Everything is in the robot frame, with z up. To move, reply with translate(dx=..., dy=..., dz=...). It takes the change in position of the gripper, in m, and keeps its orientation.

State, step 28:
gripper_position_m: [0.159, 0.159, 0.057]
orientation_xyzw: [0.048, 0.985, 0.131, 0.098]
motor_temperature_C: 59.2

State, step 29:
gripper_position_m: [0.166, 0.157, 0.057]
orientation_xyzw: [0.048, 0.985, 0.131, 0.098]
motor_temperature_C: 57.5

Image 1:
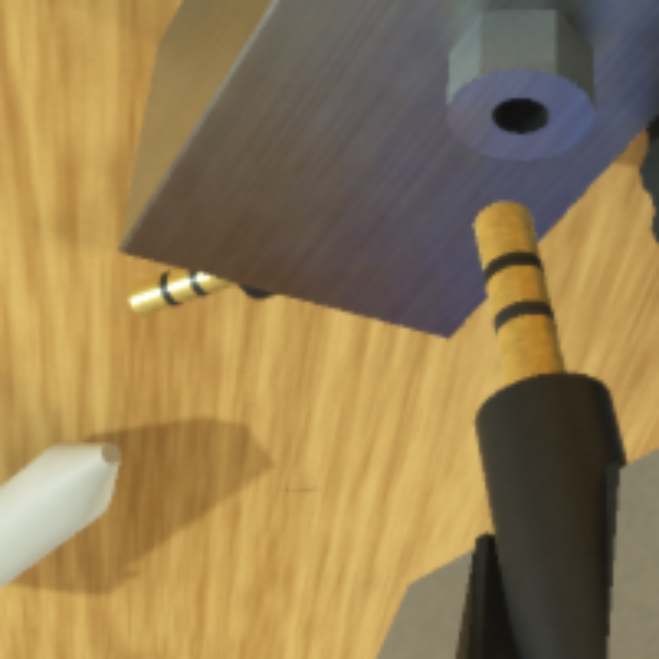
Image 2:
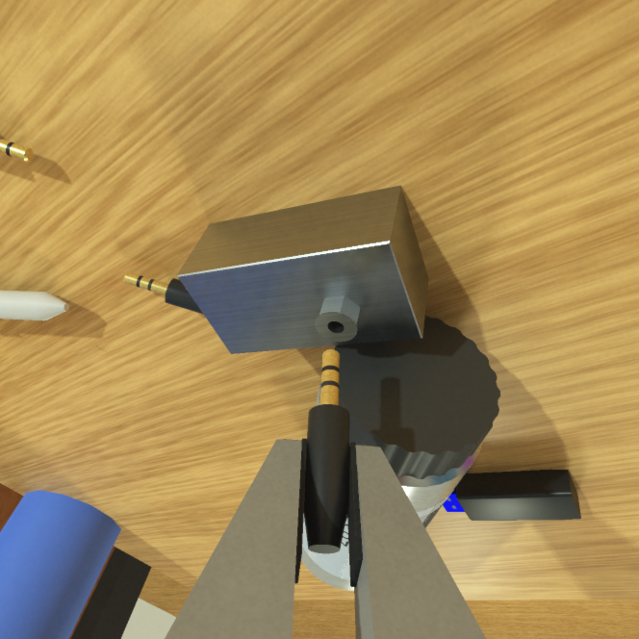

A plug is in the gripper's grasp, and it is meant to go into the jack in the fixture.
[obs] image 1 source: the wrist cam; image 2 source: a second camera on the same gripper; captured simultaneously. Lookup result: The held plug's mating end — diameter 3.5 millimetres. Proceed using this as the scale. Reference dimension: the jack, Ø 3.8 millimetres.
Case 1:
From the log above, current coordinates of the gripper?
[0.166, 0.157, 0.057]

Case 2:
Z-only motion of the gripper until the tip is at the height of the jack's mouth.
translate(dx=0.000, dy=0.000, dz=-0.010)

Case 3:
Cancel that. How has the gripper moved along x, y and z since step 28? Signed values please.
[0.007, -0.002, 0.000]
